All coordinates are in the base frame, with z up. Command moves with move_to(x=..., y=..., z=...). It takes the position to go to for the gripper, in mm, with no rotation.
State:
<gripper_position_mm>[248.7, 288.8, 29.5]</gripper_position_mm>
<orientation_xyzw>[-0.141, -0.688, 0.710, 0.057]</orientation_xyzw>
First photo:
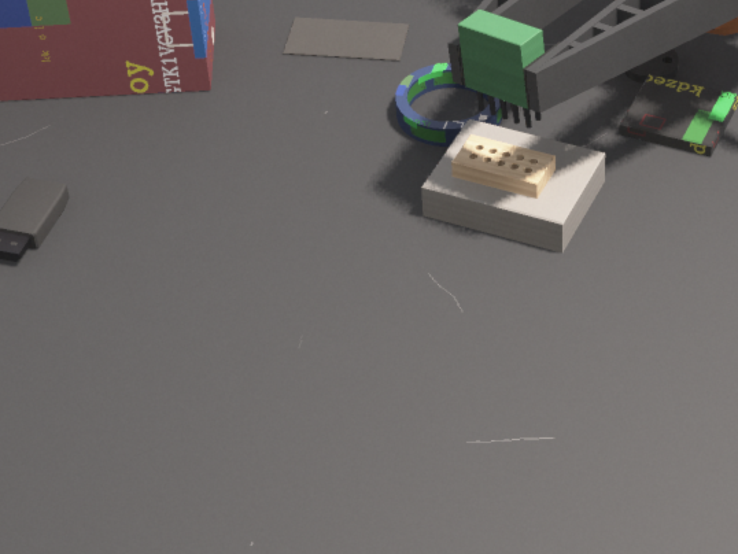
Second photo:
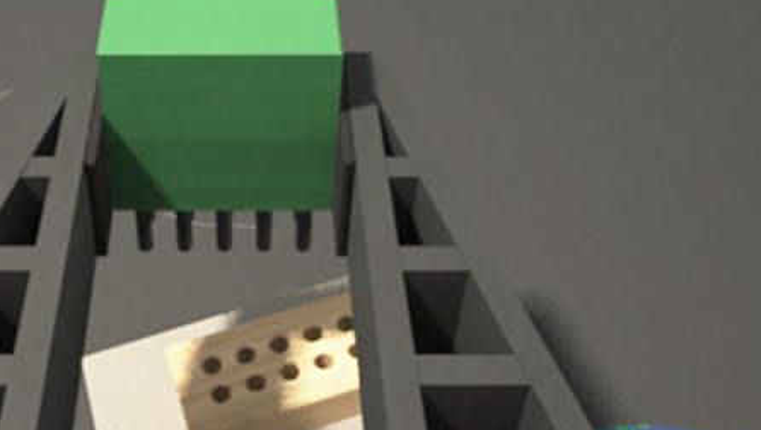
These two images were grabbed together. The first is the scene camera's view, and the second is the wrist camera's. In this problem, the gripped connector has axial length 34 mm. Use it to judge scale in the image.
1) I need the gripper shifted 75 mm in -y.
move_to(x=248.7, y=213.8, z=29.5)
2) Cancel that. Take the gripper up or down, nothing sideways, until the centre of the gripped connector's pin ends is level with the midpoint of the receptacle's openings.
move_to(x=248.7, y=288.8, z=5.9)
